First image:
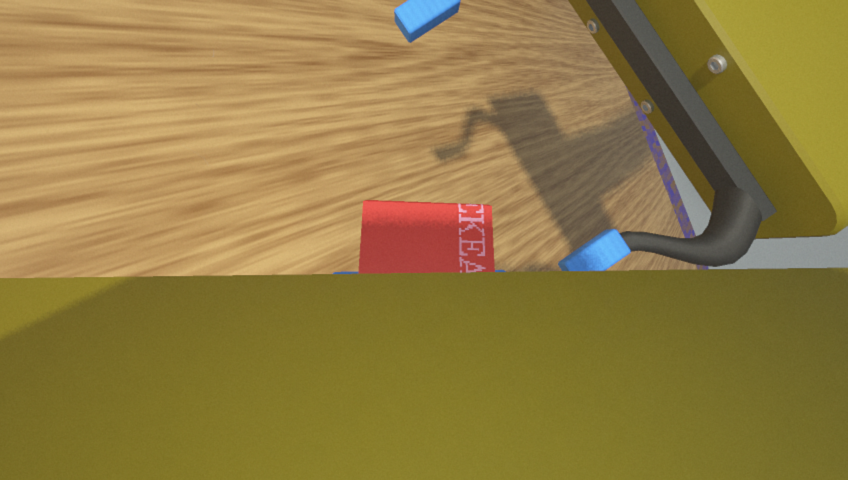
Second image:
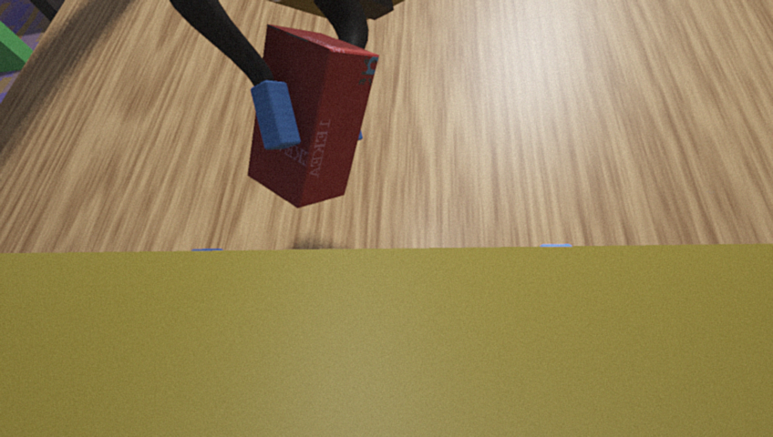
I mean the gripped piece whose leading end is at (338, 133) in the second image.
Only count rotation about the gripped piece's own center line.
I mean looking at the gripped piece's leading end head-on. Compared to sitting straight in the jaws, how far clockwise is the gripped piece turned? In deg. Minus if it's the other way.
-3.3

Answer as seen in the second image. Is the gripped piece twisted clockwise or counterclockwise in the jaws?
Counterclockwise
